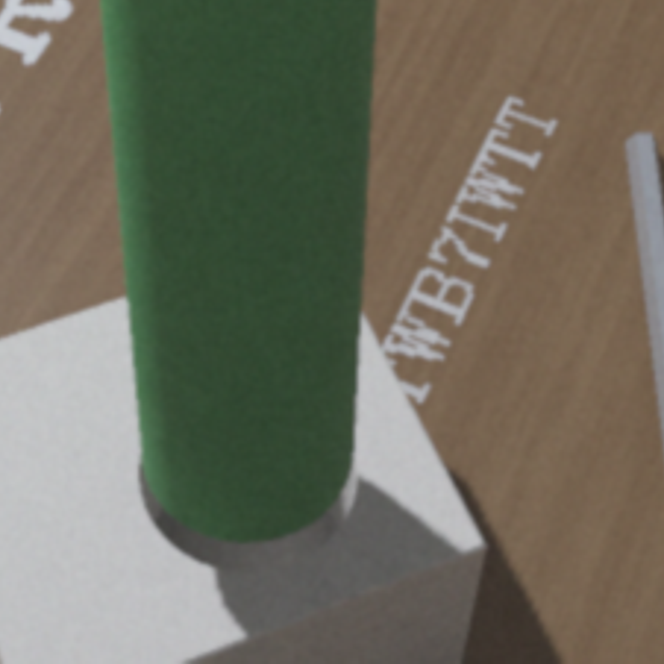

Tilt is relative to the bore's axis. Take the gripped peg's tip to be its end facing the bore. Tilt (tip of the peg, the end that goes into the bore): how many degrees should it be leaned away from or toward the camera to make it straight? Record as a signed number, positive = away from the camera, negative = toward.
2.0°
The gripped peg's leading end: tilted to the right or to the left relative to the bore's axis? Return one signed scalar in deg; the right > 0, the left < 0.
1.6
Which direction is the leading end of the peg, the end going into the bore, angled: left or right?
right
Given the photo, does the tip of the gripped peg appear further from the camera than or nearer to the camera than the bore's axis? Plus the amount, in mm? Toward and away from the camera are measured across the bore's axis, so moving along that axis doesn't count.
3 mm nearer
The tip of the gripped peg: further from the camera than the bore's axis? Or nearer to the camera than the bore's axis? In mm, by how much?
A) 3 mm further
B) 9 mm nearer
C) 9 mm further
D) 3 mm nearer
D
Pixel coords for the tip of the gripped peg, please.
(247, 445)
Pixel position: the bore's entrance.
(247, 470)
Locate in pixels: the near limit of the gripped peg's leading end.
(244, 542)
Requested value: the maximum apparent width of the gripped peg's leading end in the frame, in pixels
213
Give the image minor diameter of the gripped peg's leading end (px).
186
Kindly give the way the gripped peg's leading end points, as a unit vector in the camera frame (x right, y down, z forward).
[0.00, 0.70, 0.71]
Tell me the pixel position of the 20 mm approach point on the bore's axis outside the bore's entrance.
(251, 358)
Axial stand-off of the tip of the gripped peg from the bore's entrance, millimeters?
11 mm
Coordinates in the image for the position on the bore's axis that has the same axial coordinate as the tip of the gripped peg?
(249, 414)
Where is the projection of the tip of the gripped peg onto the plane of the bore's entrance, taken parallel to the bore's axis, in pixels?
(246, 501)
